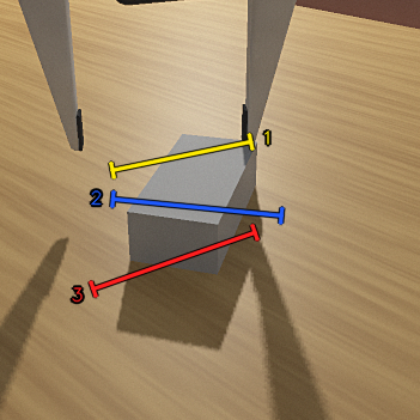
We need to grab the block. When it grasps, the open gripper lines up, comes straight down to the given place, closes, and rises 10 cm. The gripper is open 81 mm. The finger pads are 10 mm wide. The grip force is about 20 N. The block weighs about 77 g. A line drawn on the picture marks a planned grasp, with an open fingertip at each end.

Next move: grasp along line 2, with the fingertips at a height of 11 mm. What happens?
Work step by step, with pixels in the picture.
Open fingertips: (113, 199) and (281, 215)
Way in: clear.
The fingers overlap it by 14 mm from their tips.
Width at the pads: 40 mm
Once gripped, the pads press on it head-on.
Weight: about 77 g
Center of mass: (198, 197), 7 mm horizontally from the middle of where it's gripped
The pads can hold that.
Answer: It's held firmly, and lifts cleanly.
